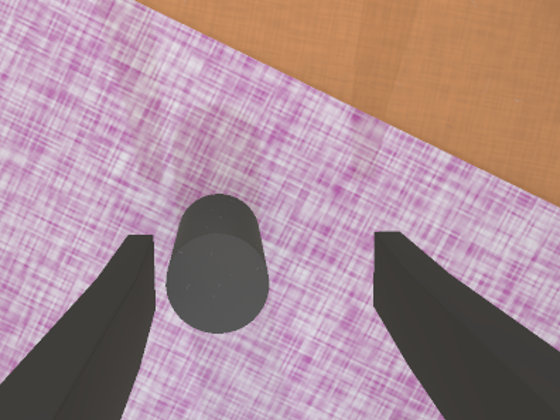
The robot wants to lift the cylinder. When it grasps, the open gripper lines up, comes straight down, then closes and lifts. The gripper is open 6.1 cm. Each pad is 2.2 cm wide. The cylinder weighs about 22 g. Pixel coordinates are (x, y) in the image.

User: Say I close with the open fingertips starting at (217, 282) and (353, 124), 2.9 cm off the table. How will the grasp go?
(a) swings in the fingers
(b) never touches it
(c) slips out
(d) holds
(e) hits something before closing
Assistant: e
